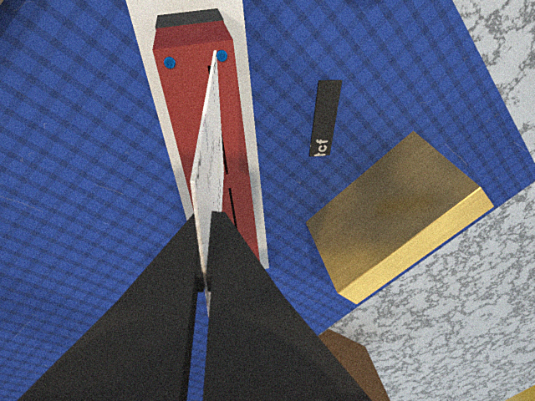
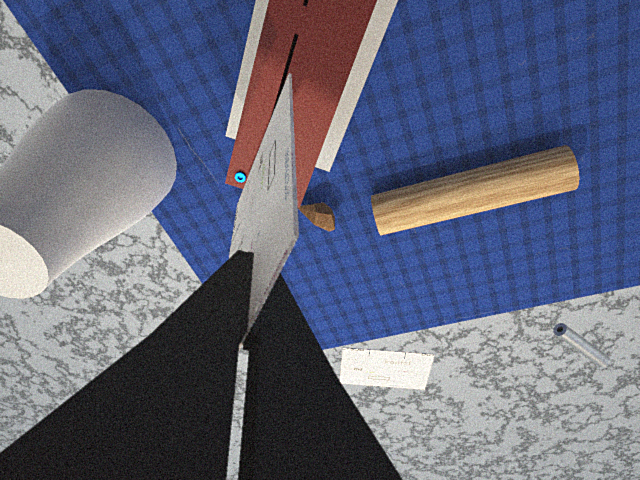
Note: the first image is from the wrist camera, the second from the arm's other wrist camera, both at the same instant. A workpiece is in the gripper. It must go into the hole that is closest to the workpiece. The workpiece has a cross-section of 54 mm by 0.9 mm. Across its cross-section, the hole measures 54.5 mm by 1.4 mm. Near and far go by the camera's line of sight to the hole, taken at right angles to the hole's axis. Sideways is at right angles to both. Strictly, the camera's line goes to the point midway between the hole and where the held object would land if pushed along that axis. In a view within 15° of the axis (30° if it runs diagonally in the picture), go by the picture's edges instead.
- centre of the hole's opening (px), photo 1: (219, 125)
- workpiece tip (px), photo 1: (219, 117)
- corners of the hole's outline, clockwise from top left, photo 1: (207, 68), (211, 67), (228, 172), (225, 173)
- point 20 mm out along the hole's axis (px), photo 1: (223, 145)
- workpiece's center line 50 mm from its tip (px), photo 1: (213, 186)
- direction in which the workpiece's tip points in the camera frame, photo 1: [-0.07, -0.61, 0.79]
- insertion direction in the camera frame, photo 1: [-0.20, -0.59, 0.78]
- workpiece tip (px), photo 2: (261, 145)
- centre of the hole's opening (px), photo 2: (274, 110)
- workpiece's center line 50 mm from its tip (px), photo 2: (254, 229)
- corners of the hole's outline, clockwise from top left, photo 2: (293, 36), (297, 37), (258, 172), (255, 171)
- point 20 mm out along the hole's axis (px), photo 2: (265, 131)
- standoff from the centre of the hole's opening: 11.7 mm
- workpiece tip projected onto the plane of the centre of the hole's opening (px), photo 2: (267, 132)
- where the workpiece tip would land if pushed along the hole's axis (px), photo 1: (216, 106)
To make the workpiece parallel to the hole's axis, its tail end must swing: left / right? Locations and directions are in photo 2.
left
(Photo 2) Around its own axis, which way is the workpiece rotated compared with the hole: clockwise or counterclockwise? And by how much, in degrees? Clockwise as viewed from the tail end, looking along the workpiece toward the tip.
clockwise, 5°
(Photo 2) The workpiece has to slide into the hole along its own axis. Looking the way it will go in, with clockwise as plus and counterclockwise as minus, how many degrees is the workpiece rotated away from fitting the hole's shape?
+5°
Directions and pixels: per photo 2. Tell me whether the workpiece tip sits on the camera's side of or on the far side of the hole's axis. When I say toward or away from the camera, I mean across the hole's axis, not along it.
far side
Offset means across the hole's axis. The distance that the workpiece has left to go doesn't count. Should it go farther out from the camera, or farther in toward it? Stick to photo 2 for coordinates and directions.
Farther in toward the camera, 9.1 mm.
